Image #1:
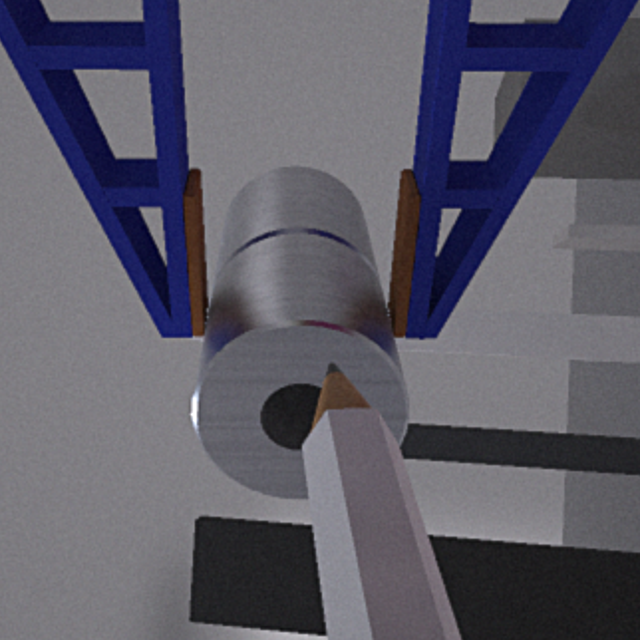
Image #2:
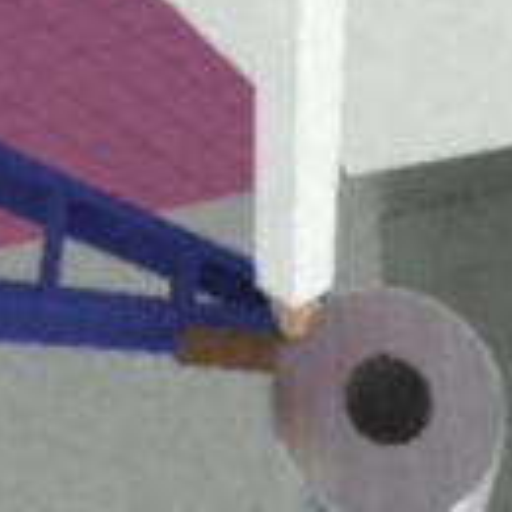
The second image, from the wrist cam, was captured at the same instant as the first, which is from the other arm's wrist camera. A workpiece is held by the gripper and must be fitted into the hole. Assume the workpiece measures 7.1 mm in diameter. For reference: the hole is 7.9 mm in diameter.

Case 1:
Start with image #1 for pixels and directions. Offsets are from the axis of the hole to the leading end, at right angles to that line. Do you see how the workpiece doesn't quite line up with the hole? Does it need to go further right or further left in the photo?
It needs to go further left.

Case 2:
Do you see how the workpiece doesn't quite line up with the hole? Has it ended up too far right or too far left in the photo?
It's ended up too far right.

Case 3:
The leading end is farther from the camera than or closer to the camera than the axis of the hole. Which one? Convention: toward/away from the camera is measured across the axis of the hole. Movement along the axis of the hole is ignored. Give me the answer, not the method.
Closer

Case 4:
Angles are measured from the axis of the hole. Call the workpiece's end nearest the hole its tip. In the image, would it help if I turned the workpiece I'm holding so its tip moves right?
Yes

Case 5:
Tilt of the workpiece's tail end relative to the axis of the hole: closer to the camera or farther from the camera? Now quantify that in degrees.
Closer, 2 degrees
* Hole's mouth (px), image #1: [300, 417]
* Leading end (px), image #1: [332, 365]
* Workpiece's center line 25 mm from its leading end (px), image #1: [378, 570]
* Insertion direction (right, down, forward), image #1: [0.01, -0.48, 0.88]
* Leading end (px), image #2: [292, 342]
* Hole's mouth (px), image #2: [388, 399]
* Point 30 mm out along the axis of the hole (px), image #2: [425, 221]
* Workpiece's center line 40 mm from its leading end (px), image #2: [298, 51]
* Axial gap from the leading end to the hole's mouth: 0.0047 m
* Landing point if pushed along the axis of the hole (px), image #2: [289, 368]
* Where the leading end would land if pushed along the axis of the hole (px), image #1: [329, 339]

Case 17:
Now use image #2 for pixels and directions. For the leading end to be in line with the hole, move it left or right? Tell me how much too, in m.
Right, 0.0090 m
